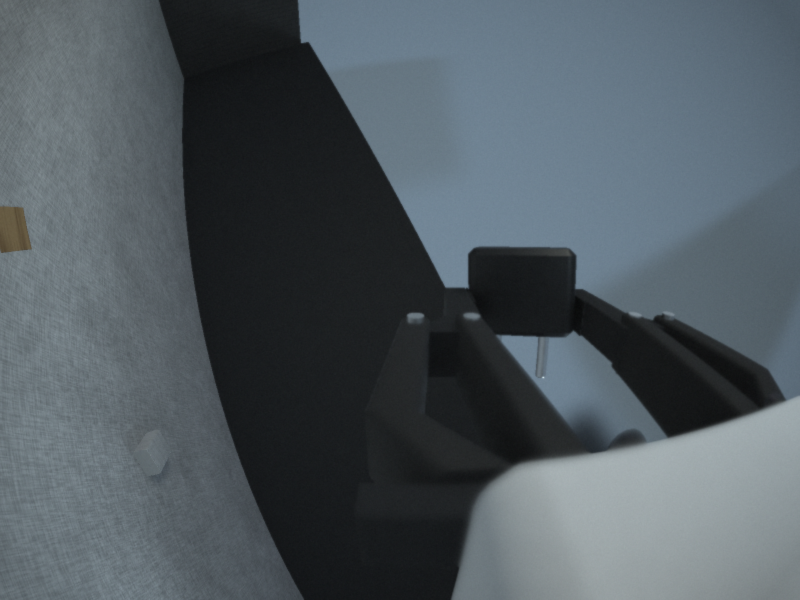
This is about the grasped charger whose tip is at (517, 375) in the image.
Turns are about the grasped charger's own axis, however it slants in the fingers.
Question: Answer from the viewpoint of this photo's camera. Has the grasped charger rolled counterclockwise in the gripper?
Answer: No
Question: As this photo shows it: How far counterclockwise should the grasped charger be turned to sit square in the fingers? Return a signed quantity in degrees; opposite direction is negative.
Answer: +18
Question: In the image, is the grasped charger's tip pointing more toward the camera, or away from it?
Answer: Away
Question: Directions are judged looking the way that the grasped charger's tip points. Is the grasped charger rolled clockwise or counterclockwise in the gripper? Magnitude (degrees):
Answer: Clockwise, 18 degrees
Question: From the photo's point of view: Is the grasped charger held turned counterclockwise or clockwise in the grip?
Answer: Clockwise
